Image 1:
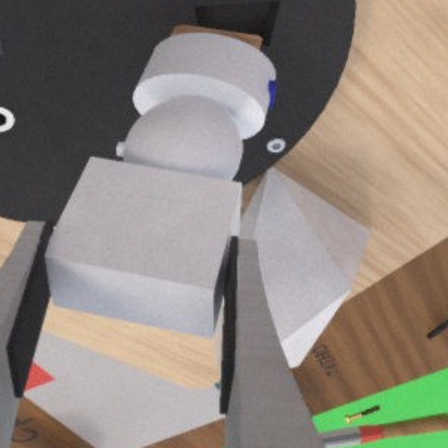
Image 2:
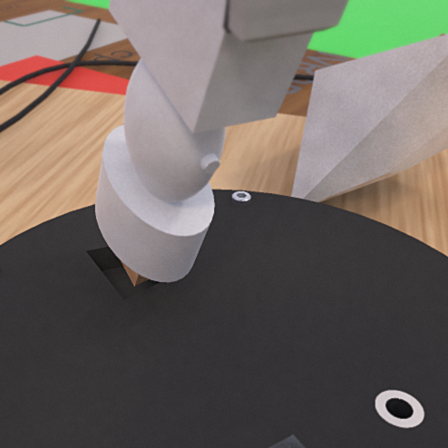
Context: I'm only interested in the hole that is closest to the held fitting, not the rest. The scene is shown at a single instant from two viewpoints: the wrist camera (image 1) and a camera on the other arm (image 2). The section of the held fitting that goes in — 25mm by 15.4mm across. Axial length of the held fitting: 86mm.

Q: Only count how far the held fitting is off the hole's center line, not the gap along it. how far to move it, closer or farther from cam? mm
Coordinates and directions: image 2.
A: farther, 6.5 mm

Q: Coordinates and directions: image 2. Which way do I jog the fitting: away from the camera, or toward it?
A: away

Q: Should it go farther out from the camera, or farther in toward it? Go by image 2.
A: Farther out from the camera, 6.5 mm.

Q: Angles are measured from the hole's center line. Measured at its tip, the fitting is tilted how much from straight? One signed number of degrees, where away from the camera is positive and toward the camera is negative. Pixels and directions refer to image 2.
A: +19°

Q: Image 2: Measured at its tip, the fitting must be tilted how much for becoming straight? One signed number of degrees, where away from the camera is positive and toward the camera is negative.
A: -19°

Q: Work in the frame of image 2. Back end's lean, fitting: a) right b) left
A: a

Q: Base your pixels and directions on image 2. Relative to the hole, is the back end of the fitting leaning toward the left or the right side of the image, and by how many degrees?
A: Toward the right side, 10 degrees

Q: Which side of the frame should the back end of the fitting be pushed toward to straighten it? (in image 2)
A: Left

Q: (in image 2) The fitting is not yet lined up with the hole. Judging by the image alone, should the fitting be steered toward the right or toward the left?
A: Toward the left
